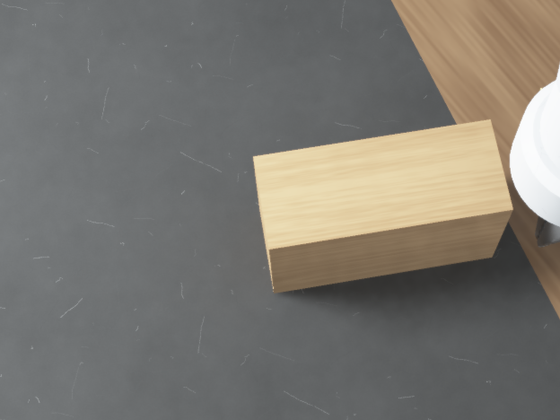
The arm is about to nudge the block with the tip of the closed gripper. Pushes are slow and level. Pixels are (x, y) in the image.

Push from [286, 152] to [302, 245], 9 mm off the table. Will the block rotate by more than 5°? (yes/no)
yes
